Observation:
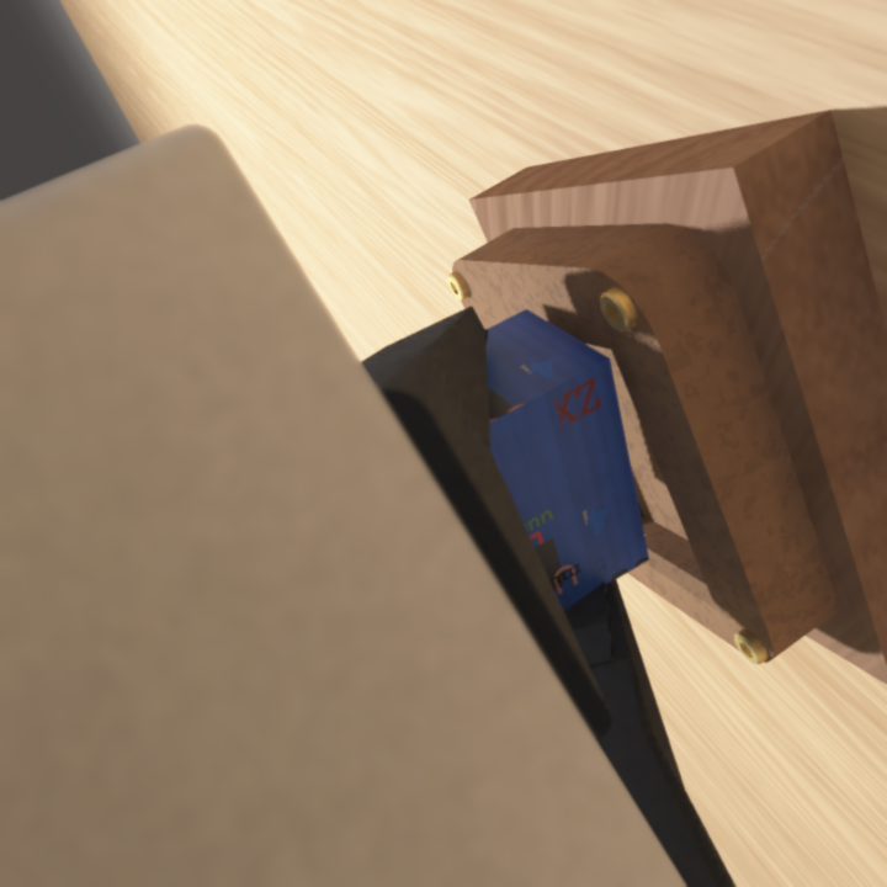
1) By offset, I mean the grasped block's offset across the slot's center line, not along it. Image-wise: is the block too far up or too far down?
Too far up

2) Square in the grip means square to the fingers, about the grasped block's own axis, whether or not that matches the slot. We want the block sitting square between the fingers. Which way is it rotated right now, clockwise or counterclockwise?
Right now it's rotated clockwise, by 13°.

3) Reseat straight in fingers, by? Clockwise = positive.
-13°

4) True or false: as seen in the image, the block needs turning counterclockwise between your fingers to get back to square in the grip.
True

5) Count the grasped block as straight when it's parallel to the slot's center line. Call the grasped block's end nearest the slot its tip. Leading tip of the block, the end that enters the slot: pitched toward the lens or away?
Away

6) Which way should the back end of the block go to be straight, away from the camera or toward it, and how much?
Away from the camera, 2 degrees.

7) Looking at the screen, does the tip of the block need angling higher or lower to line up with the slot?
Higher

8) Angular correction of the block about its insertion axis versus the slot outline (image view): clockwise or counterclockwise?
counterclockwise

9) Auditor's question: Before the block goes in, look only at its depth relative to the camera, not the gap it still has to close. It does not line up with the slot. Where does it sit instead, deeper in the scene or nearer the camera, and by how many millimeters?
Nearer the camera, 8.8 mm

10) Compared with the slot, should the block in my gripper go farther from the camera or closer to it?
It should go farther from the camera.
